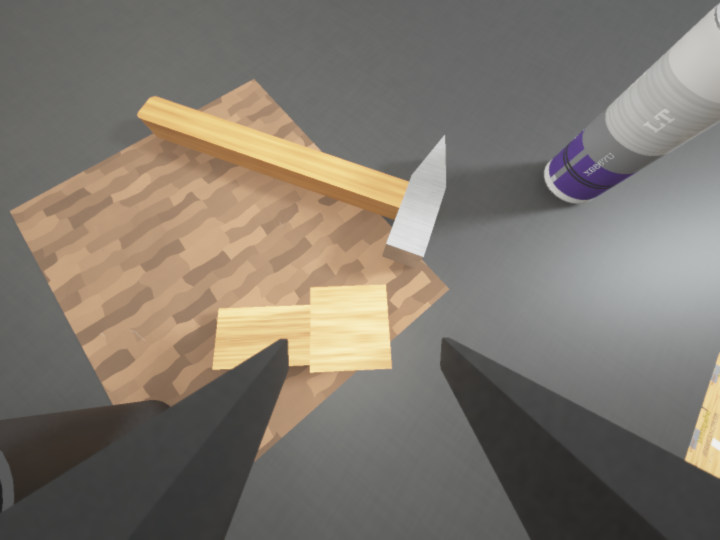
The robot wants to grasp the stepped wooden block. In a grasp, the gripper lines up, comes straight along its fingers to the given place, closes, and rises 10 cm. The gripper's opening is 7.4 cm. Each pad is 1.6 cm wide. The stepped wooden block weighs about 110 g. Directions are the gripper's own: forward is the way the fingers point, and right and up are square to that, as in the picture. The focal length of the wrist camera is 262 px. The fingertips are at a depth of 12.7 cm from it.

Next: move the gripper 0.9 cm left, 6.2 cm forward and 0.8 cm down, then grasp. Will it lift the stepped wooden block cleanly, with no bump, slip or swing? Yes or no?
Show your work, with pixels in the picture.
Open fingertips: (297, 323) and (399, 323)
Their height above the table: 2.4 cm
Way in: clear.
The fingers overlap it by 5.7 cm from their tips.
Width at the pads: 4.2 cm
Once gripped, the pads press on it head-on.
Weight: about 110 g
Center of mass: (330, 331)
The pads can hold that.
Answer: Yes

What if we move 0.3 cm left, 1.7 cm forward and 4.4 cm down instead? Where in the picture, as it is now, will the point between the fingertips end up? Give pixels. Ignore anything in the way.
(357, 411)
